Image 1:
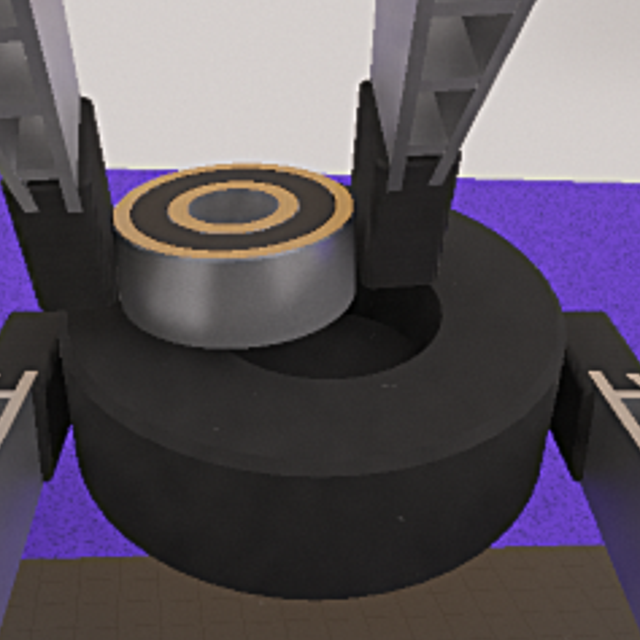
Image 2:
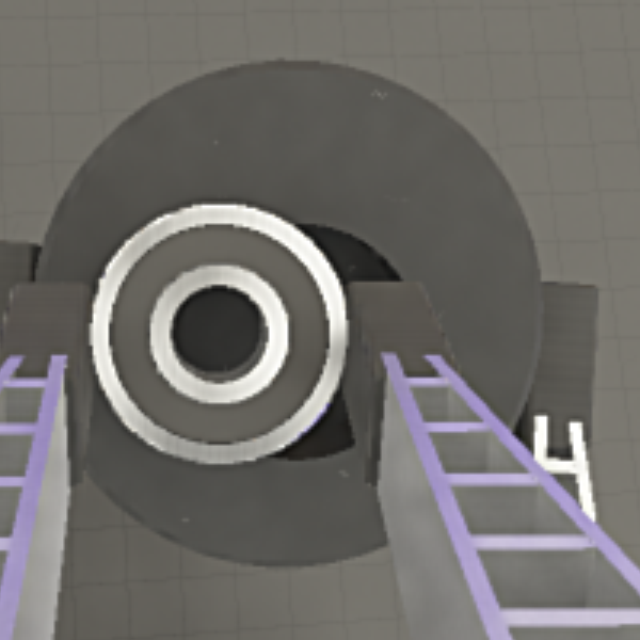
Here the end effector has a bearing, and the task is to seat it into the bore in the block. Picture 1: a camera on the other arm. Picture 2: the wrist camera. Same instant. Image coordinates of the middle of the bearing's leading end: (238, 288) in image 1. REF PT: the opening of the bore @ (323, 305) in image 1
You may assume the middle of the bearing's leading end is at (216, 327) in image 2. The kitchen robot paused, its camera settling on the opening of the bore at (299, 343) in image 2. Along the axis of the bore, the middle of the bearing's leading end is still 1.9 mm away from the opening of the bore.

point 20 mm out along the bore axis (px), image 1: (327, 181)
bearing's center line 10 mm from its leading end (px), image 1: (234, 224)
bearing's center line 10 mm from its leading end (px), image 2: (218, 332)
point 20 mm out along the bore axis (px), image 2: (321, 371)
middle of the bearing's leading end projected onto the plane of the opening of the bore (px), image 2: (215, 325)
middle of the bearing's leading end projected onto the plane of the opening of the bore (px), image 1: (238, 299)
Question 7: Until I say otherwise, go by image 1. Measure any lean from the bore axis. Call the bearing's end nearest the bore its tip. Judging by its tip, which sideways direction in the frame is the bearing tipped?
Right
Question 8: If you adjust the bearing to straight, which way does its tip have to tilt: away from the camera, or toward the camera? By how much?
Away from the camera, 6 degrees
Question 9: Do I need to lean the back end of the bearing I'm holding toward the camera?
Yes.
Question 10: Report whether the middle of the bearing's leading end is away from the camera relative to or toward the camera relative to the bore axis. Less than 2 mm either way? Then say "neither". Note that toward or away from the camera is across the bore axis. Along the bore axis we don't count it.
neither
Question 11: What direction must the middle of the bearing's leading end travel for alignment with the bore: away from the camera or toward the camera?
toward
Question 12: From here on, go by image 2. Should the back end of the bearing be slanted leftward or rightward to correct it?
It should be slanted rightward.
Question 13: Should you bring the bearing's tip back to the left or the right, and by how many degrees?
The left, 2°
